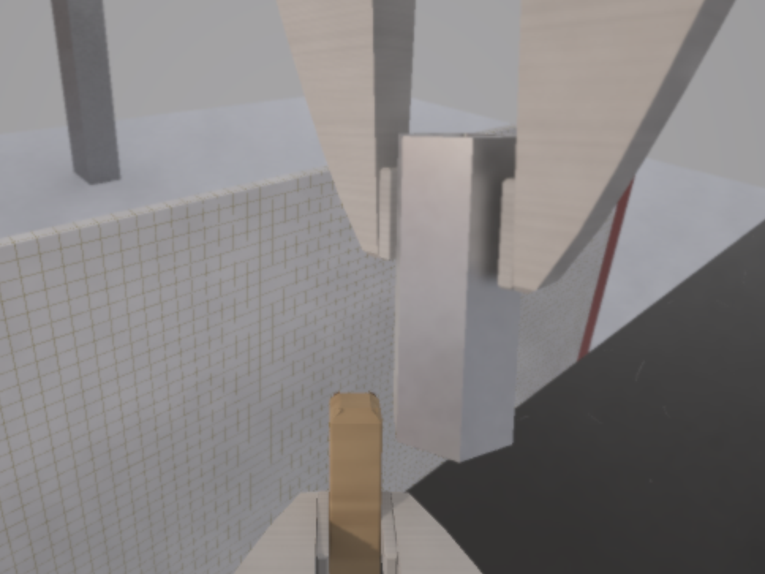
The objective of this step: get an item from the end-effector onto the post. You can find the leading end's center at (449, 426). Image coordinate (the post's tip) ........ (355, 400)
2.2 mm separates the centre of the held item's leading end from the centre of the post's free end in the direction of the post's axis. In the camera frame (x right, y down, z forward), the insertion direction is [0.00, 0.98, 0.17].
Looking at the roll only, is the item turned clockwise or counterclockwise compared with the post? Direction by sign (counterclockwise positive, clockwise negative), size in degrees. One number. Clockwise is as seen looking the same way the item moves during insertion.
27
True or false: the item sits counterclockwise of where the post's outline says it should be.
True.
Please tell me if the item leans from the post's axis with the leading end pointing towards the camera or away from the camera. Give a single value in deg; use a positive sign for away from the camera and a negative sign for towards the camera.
0
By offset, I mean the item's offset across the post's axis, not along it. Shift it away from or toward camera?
Away
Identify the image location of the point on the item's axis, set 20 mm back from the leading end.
(453, 308)
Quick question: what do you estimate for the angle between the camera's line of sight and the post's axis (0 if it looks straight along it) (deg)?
62
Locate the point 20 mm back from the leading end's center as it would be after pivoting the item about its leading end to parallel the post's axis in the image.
(453, 308)
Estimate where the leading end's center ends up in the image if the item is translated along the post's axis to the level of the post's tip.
(448, 439)
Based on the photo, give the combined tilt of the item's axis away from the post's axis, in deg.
0
